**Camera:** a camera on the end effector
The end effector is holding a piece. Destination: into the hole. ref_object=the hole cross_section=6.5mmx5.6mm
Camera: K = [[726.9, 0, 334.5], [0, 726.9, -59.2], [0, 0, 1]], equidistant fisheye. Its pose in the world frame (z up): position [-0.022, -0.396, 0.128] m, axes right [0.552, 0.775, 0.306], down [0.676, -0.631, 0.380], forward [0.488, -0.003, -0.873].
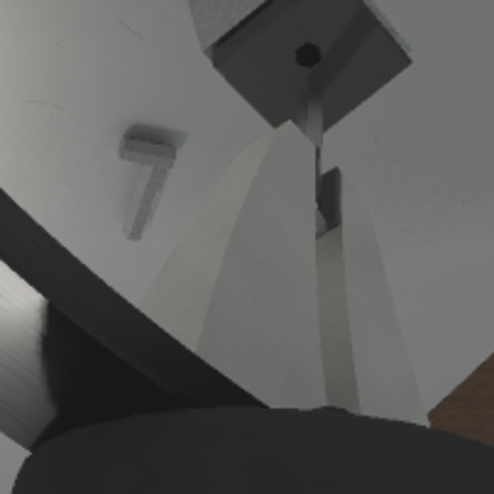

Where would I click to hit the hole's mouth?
(308, 55)

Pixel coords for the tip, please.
(311, 97)

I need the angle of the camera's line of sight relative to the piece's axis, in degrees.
31

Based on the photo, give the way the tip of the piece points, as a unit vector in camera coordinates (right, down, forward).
[0.00, -0.32, 0.95]

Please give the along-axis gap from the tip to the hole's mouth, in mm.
3

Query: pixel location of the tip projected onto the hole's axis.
(310, 60)

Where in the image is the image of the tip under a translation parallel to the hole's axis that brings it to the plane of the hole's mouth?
(309, 91)

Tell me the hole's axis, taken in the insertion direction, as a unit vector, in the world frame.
[0.20, 0.00, -0.98]

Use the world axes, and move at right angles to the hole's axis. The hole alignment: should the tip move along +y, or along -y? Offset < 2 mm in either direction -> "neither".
+y

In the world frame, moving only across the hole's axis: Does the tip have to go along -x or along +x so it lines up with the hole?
-x

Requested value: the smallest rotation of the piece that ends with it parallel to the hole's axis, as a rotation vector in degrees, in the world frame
[-11, 3, -2]

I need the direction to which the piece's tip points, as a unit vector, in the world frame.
[0.24, 0.20, -0.95]

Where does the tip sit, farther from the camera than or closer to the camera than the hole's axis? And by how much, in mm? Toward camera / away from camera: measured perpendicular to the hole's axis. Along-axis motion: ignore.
8 mm farther

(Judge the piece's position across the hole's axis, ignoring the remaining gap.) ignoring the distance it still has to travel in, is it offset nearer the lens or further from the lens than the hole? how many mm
further from the lens, 8 mm

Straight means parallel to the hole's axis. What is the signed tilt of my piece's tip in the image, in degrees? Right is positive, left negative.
12°

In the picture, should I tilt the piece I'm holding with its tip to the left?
Yes
